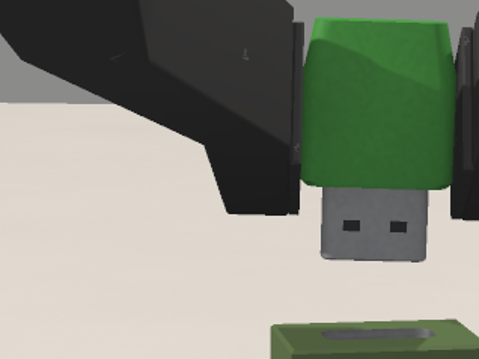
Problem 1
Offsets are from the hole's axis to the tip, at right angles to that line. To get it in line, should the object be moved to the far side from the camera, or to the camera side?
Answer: To the camera side, 4.2 mm.
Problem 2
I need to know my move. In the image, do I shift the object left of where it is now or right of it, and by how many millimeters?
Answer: Right of it, 0.8 mm
